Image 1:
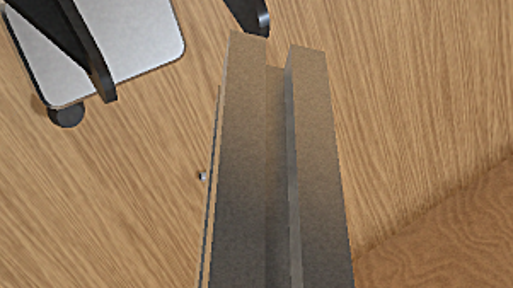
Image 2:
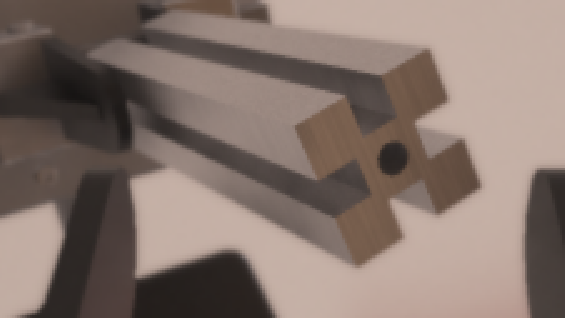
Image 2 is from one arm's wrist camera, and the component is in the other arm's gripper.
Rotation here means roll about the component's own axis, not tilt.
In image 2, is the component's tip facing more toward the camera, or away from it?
toward

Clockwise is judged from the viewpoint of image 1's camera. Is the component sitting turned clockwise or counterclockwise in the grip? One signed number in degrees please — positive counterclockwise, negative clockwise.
-13.4

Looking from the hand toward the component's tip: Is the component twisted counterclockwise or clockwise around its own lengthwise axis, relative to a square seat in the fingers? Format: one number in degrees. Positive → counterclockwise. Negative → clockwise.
-13.4

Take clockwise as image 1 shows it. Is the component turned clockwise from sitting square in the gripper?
yes
